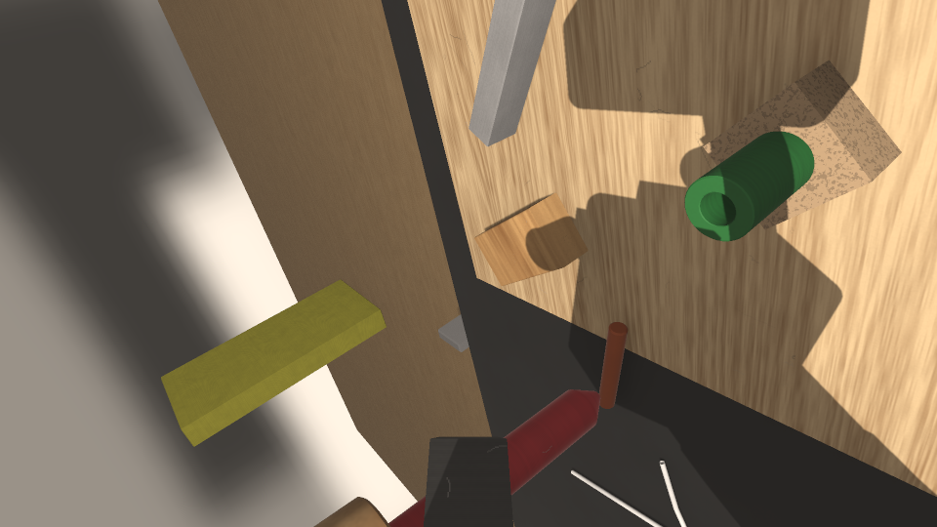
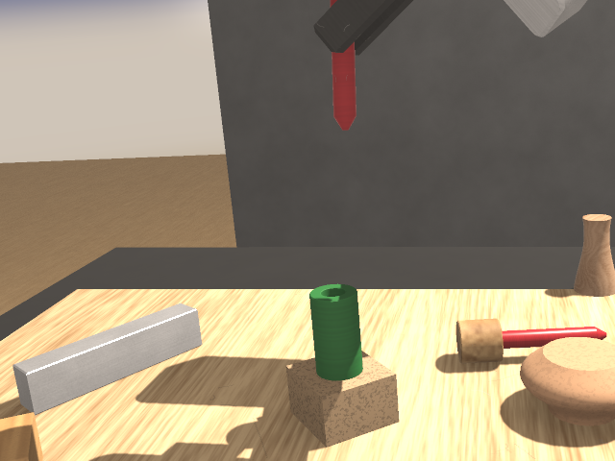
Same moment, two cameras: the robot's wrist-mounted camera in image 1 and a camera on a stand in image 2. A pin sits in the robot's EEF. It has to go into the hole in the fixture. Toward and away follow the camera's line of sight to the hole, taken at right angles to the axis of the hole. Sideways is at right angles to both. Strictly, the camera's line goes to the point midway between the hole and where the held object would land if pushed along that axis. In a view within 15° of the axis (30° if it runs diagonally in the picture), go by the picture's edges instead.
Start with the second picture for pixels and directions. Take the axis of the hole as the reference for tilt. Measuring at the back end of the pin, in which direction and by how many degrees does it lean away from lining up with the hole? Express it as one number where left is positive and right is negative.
-3°

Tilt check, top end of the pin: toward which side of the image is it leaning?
Right

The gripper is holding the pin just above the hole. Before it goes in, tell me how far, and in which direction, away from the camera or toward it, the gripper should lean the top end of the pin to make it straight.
7 degrees, toward the camera

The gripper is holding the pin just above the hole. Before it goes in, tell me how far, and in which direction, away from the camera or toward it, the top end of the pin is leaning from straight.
7 degrees, away from the camera

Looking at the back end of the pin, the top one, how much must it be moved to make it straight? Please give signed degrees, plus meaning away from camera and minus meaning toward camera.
-7°

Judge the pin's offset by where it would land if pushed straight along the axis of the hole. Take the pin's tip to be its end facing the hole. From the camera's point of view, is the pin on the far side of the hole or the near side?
The near side

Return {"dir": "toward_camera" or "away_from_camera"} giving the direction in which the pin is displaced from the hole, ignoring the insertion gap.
{"dir": "toward_camera"}

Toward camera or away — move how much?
11 mm away from the camera.

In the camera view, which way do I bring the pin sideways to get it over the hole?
To the left
